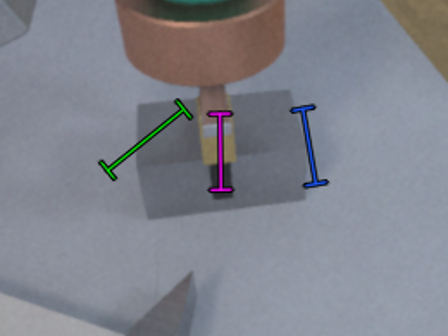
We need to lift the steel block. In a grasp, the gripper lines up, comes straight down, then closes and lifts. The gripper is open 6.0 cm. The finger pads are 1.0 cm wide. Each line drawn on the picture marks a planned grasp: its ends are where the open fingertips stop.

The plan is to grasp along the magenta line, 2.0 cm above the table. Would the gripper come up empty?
No
